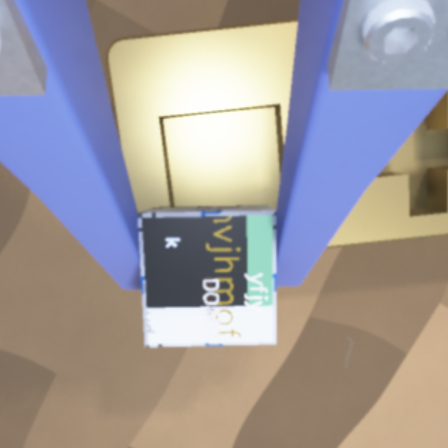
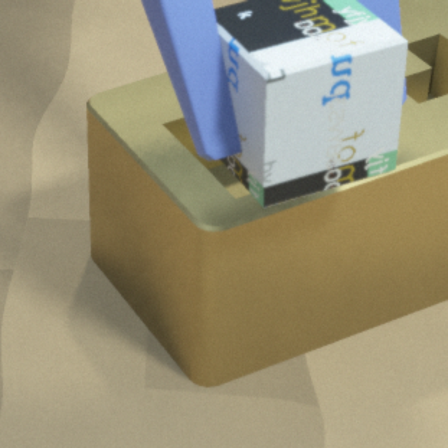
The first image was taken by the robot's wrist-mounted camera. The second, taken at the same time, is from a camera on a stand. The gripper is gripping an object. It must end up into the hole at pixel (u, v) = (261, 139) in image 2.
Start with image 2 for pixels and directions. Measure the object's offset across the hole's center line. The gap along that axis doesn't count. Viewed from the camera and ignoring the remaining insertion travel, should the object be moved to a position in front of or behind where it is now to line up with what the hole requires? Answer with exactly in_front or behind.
behind
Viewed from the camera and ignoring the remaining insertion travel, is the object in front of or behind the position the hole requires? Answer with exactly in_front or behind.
in_front
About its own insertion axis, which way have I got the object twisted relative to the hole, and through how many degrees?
Clockwise, through 4.9 degrees.
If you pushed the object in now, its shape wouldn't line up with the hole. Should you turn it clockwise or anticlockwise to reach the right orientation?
Turn it anticlockwise.
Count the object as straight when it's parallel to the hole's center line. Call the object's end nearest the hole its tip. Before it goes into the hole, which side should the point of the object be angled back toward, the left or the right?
It should be angled back toward the left.
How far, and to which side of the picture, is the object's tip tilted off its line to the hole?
2.2° to the right
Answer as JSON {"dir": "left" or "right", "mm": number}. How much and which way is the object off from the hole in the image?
{"dir": "right", "mm": 6.6}
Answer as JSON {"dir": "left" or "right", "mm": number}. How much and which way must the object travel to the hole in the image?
{"dir": "left", "mm": 6.6}
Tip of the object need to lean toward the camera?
No
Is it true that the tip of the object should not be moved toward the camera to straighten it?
Yes
